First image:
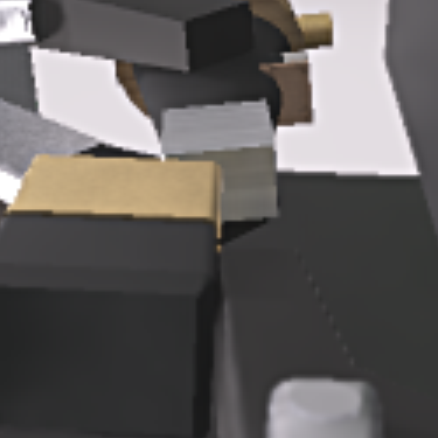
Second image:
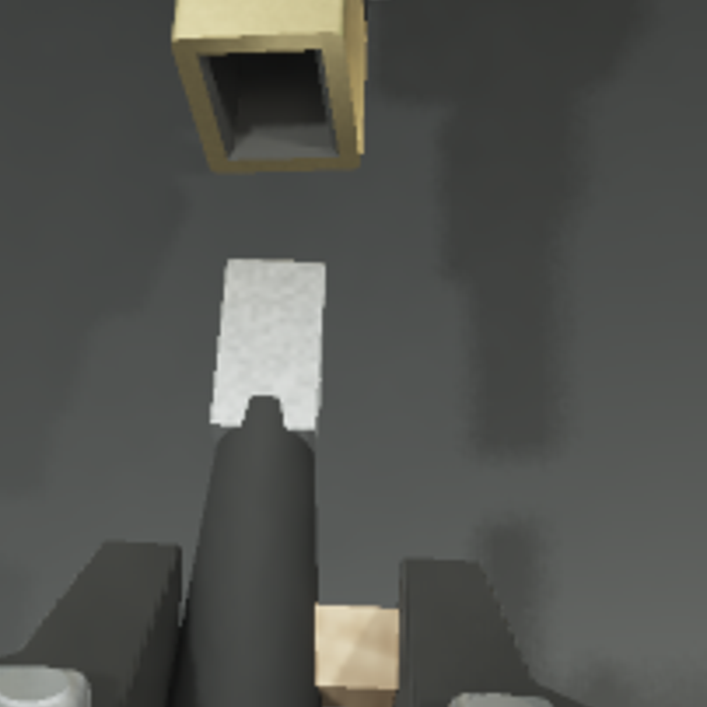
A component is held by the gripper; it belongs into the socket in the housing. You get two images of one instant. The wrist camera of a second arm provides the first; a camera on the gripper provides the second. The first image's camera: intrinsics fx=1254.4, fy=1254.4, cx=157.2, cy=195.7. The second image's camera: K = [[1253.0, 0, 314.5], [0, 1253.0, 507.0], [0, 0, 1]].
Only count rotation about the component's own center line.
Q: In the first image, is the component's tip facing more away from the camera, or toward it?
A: toward
